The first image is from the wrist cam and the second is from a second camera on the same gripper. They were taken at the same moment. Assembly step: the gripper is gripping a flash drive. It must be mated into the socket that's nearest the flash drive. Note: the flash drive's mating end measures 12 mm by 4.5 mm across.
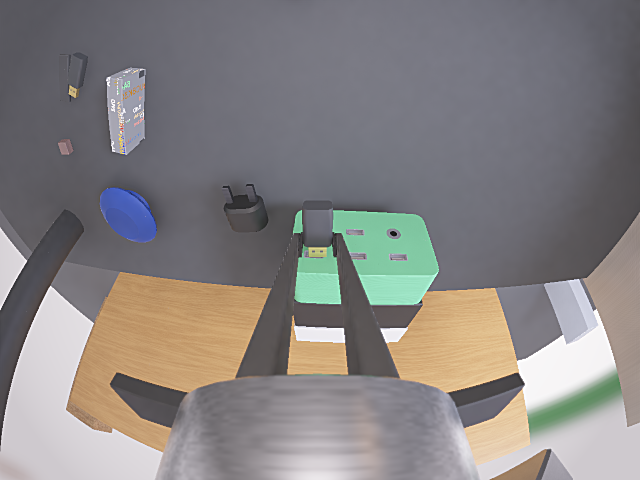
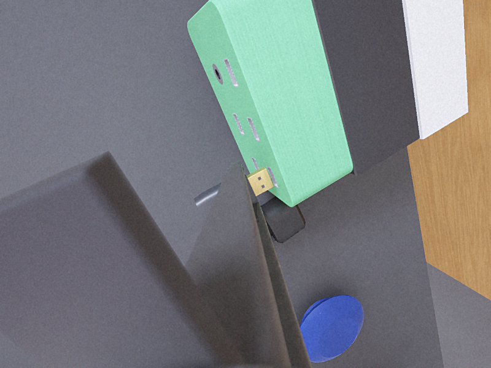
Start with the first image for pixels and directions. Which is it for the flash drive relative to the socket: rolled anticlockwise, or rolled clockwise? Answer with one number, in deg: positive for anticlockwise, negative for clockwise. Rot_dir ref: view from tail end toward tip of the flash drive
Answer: 3
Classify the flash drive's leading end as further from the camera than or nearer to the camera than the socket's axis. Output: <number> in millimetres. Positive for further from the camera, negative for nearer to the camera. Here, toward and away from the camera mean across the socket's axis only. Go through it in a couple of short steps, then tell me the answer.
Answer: The first image: tip at (317,254), socket at (313,254)
The second image: tip at (268,176), socket at (272,177)
Let g be the gap along the axis, d the offset away from the first image's camera, and s the offset to the right in the first image
s ≈ 2.5 mm
In the first image it looks -0.1 mm out along the axis: 0.63 g + 0.77 d - 0.01 s = -0.1
In the second image it looks 1.7 mm out along the axis: 0.96 g + 0.25 d - 0.11 s = 1.7
Solving: g = 2.6 mm, d = -2.3 mm
Final answer: -2.3
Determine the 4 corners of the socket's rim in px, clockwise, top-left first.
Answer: (305,251), (323,252), (322,257), (304,257)
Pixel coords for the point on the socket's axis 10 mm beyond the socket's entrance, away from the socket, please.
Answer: (313,245)
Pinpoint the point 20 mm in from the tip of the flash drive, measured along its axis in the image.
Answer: (317,233)
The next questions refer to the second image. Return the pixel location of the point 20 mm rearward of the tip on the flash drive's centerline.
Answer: (237,193)
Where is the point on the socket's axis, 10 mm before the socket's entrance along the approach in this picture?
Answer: (257,185)
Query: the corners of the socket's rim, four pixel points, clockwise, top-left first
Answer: (266,166), (270,168), (278,187), (274,184)
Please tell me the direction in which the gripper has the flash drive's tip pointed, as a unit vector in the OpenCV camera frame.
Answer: [0.87, -0.47, 0.13]
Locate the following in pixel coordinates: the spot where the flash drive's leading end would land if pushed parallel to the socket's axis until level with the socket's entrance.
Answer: (272,174)
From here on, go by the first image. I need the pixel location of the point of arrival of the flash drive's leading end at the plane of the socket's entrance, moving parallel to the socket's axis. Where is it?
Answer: (317,257)
